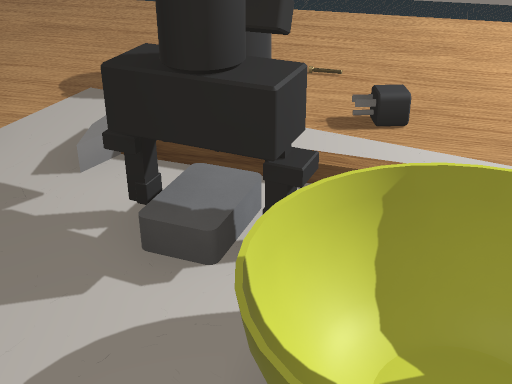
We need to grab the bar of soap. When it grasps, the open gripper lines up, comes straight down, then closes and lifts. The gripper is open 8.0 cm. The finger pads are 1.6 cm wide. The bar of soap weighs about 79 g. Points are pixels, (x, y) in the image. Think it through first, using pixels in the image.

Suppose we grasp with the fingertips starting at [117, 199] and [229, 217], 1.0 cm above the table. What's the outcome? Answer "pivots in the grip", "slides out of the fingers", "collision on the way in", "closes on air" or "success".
Way in: a finger hits the bar of soap at [245, 194].
Answer: collision on the way in
